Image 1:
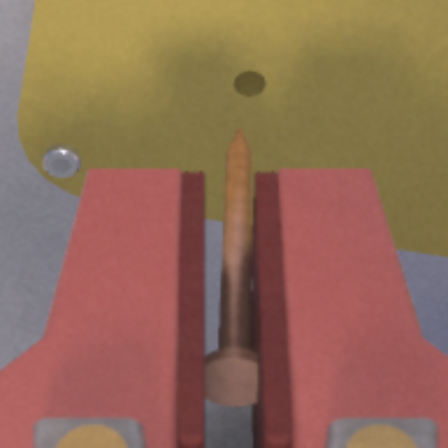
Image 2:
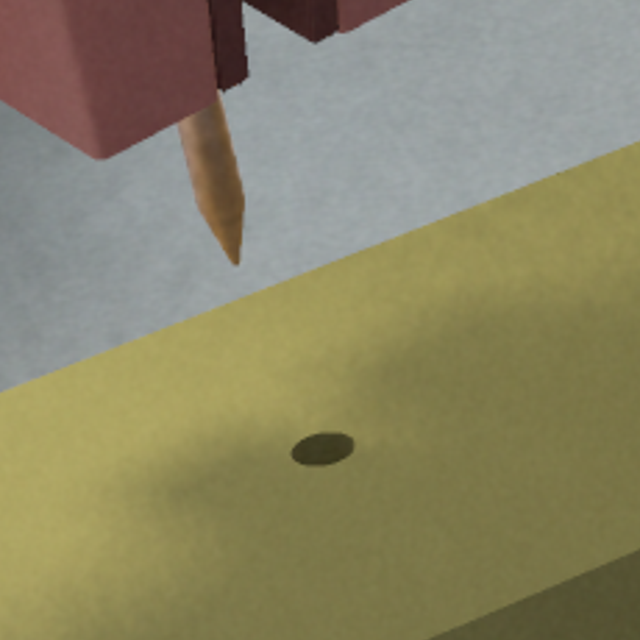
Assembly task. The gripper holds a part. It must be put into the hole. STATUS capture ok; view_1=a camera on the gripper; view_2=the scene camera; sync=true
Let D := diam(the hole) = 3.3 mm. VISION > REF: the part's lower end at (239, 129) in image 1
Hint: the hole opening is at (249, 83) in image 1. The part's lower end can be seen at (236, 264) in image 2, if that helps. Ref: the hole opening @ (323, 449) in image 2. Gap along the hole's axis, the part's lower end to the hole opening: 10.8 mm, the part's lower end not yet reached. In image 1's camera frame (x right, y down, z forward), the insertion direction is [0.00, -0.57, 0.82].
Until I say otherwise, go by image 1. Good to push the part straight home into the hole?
Not yet. Swing the part's tail end 2° to the right, pivoting on its tip. Move the part 1 mm to the right and 2 mm away from the viewer. Then guide it straight in.
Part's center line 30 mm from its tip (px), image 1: (233, 379)
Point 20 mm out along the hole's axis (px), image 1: (257, 213)
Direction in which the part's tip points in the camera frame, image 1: [0.04, -0.57, 0.82]
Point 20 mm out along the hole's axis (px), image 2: (255, 103)
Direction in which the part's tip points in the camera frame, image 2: [0.13, 0.79, 0.60]
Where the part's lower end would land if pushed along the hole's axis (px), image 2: (272, 446)
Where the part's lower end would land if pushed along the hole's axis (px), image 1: (236, 64)
